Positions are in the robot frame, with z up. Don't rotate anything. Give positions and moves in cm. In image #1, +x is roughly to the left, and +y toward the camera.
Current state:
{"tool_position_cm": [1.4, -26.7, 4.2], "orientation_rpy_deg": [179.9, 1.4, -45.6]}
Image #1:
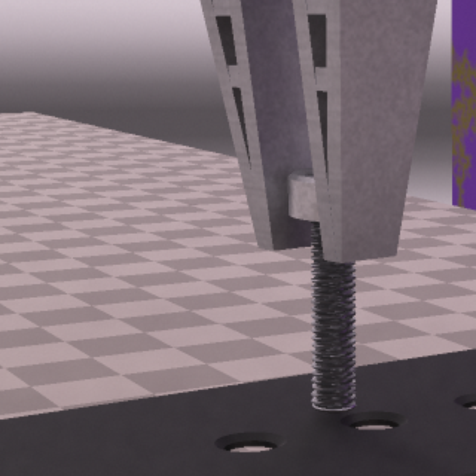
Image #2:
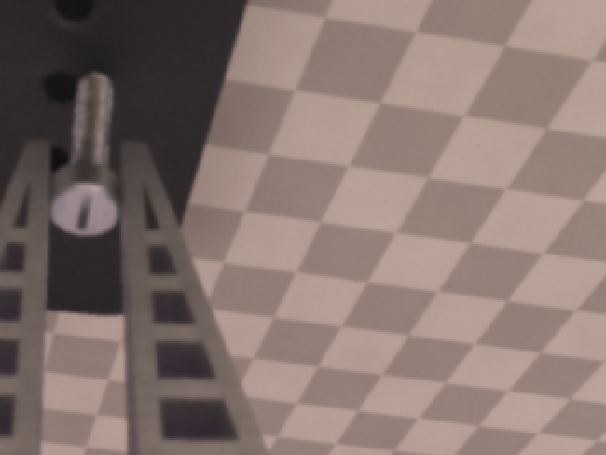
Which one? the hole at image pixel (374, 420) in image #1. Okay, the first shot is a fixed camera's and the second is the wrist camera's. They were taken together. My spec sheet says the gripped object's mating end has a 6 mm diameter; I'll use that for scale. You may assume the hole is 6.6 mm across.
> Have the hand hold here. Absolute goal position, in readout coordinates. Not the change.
[1.4, -26.7, 4.2]

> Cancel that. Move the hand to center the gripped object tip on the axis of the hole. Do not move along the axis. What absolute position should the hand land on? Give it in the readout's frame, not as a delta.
[0.8, -26.4, 4.2]
